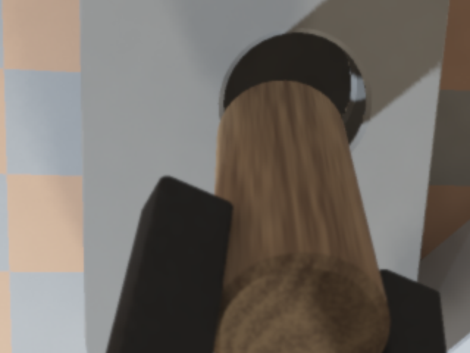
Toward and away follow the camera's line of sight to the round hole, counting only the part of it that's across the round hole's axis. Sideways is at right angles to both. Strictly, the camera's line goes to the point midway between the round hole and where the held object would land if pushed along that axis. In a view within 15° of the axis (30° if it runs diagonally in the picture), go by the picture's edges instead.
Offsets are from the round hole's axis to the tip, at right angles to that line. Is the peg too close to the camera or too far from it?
Too far

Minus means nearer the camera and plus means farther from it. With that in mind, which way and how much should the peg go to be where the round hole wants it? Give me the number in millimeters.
-1.8 mm

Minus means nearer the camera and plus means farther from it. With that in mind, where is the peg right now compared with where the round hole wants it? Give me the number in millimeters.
+1.8 mm

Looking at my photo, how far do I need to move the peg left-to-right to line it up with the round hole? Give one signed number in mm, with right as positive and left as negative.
+5.7 mm

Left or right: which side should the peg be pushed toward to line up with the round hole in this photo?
right

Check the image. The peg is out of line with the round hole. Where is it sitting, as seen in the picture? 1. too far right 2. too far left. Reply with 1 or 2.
2

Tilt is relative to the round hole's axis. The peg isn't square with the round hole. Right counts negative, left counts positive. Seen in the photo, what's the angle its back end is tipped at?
8.0°

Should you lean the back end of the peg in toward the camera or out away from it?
toward

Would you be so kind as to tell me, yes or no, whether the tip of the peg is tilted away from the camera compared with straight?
No

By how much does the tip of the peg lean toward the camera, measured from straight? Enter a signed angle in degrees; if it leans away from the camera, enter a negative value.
5.7°
